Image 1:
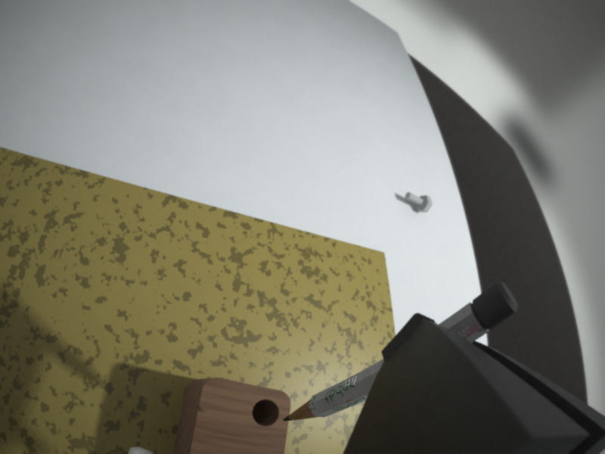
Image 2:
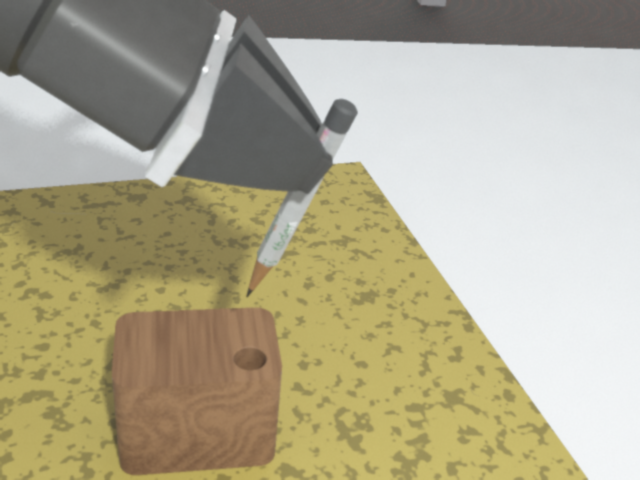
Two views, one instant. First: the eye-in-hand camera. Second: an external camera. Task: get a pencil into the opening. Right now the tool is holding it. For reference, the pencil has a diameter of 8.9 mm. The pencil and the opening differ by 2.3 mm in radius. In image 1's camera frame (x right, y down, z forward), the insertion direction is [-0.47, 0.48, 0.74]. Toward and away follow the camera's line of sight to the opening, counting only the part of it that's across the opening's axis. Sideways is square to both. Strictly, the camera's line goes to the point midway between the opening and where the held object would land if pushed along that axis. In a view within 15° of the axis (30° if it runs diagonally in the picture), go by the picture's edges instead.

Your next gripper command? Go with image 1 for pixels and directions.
Swing the pencil's tail end 18 degrees down in the image and 7 degrees closer to the camera, pivoting on its leading end. Shift the pencil 2.0 mm up in the image and 4.1 mm farther from the camera. Then guide it straight in.
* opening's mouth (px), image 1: (265, 412)
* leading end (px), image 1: (283, 420)
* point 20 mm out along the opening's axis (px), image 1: (284, 415)
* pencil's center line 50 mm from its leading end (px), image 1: (381, 376)
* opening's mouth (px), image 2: (250, 358)
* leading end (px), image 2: (247, 296)
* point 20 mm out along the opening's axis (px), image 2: (251, 320)
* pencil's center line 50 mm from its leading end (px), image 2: (296, 201)
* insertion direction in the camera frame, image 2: [-0.09, 0.82, 0.56]
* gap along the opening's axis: 29.0 mm
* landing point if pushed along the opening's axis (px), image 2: (244, 351)
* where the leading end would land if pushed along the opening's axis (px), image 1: (257, 415)

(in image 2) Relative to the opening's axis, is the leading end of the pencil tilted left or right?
left

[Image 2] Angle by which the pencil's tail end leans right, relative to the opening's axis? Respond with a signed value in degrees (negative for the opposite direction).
19
